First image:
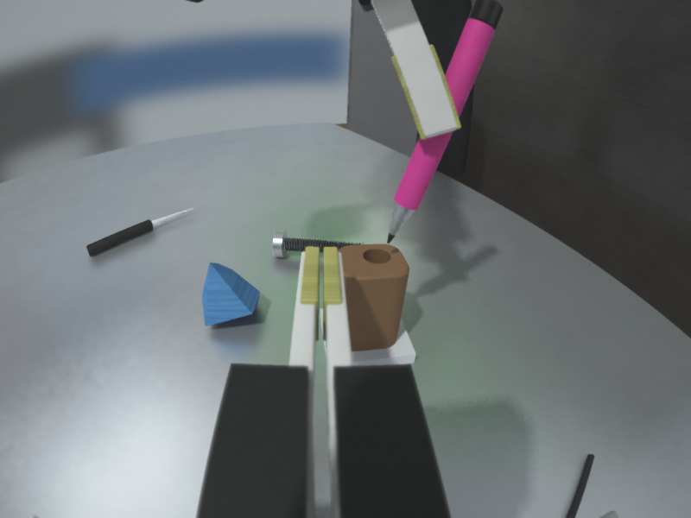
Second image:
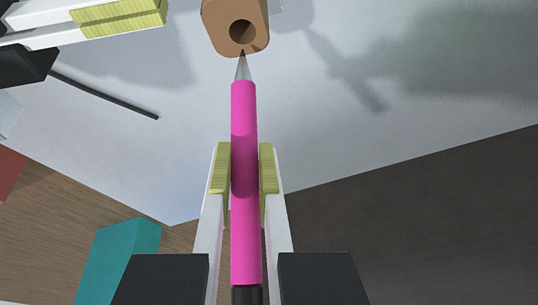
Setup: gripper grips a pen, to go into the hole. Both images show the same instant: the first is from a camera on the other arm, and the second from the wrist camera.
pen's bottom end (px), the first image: (388, 242)
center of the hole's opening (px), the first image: (377, 256)
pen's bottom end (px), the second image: (242, 49)
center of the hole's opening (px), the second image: (242, 32)
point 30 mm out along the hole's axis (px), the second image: (241, 74)
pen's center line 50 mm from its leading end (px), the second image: (244, 152)
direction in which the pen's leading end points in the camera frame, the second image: [-0.04, -0.94, 0.35]
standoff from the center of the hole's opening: 7 mm
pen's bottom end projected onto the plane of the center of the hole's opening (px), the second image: (242, 40)
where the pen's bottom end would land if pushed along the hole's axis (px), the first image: (386, 256)
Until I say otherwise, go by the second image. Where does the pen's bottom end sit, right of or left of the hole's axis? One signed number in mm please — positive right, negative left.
0
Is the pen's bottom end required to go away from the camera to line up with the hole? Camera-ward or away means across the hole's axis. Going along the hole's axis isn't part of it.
no
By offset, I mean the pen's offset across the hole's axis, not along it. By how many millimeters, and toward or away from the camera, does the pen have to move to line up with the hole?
4 mm toward the camera.
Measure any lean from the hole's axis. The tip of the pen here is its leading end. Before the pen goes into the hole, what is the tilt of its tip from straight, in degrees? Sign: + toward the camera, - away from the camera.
+16°
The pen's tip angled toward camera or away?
toward
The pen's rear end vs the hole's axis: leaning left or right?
right
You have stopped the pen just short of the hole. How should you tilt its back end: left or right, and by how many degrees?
Left, 2°
